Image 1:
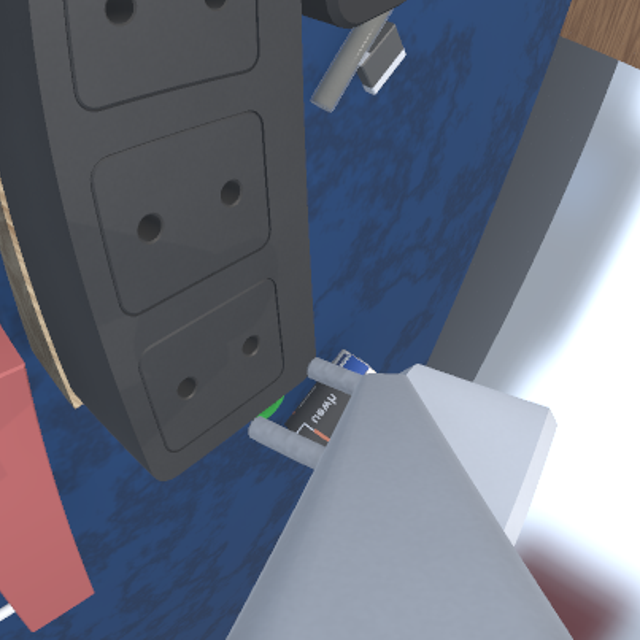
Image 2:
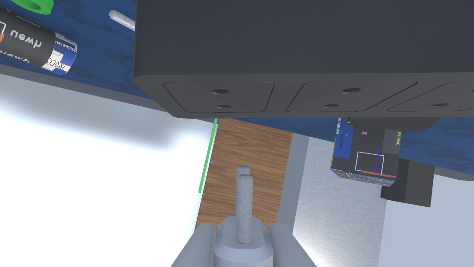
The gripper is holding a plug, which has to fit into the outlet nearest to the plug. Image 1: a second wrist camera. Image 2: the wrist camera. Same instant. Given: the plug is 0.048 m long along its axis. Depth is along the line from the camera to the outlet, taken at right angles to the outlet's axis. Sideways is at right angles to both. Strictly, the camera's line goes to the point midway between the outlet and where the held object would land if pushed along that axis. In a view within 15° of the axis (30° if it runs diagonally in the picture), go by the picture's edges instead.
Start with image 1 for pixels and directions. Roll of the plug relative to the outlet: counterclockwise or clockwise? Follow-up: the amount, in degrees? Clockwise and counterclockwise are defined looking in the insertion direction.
1° clockwise
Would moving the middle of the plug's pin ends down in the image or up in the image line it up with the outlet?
Down
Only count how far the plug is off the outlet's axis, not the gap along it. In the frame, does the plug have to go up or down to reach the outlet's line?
It has to go down in the frame.
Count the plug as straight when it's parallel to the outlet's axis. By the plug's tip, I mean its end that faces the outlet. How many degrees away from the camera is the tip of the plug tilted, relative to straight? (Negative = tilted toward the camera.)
-6°
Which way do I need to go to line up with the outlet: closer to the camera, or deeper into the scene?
Deeper into the scene.
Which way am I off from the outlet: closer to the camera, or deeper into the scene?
Closer to the camera.
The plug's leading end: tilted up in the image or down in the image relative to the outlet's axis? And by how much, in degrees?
7° down
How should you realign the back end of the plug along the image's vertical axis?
Tilt it down
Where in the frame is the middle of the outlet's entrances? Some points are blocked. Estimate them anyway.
[220, 366]
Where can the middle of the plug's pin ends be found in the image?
[284, 395]
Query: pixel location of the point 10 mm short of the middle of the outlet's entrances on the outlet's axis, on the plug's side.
[250, 387]
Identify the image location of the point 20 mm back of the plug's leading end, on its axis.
[379, 436]
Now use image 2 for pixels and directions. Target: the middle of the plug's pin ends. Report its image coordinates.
[244, 170]
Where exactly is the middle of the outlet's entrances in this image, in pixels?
[222, 100]
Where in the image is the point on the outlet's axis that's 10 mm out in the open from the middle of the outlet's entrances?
[221, 130]
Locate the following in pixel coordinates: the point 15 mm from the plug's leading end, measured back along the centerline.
[242, 219]
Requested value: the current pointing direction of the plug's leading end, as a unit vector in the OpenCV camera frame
[0.02, -1.00, -0.01]
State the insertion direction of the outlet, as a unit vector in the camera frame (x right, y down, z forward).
[0.00, -0.99, 0.15]
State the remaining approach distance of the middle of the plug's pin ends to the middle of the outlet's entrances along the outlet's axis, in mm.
22.5 mm
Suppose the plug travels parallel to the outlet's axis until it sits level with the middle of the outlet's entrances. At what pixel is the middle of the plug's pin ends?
[243, 98]
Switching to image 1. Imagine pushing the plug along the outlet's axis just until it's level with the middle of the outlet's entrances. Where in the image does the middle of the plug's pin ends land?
[209, 346]
